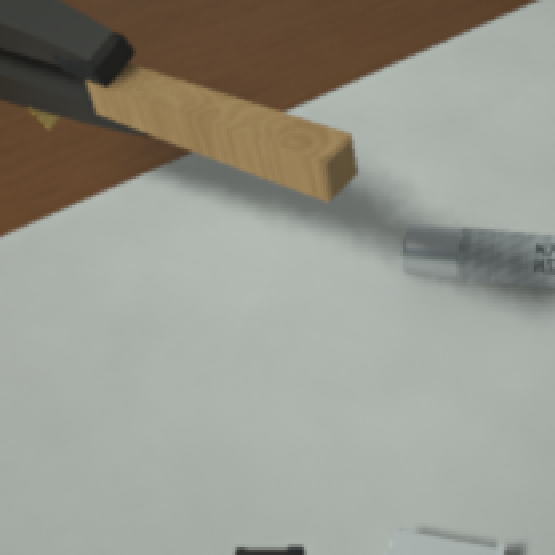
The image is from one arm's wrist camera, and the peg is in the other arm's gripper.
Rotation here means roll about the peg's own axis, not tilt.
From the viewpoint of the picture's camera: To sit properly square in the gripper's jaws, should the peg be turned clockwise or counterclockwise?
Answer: counterclockwise

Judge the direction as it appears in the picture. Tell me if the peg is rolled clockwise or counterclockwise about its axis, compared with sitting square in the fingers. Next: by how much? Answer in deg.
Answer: 21 degrees clockwise
